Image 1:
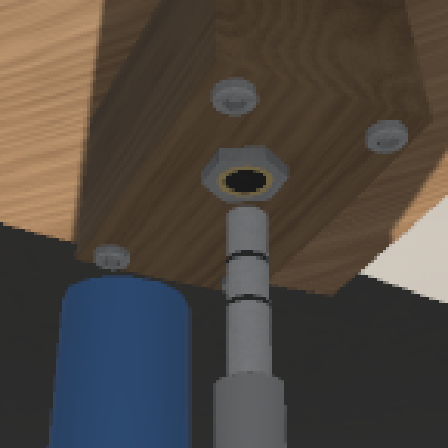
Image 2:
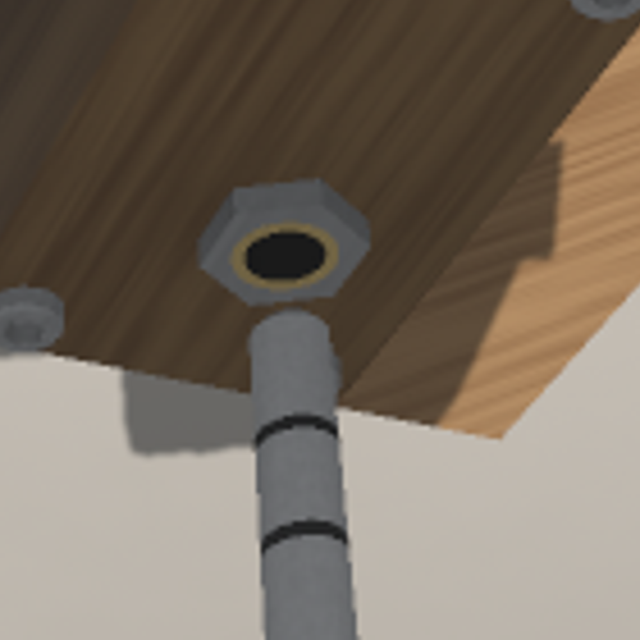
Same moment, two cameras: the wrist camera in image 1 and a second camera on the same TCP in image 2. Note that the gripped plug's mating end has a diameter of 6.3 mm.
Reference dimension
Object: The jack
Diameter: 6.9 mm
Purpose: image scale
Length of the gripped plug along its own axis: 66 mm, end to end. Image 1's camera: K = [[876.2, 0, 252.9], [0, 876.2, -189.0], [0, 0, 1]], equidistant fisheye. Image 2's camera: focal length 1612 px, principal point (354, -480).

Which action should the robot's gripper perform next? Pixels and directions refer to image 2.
It's lined up and straight, so guide it straight in.
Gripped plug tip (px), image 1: (246, 212)
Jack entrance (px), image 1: (245, 181)
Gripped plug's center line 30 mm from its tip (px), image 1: (249, 385)
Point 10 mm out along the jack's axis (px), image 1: (247, 232)
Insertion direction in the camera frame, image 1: [-0.04, -0.53, 0.85]
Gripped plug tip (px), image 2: (288, 325)
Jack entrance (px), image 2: (285, 256)
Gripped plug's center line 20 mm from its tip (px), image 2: (308, 597)
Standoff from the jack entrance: 6.1 mm
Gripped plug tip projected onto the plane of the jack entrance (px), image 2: (285, 256)
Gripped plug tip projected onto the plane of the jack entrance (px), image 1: (245, 181)
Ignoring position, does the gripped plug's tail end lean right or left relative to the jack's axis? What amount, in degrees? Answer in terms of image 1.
Left, 1°
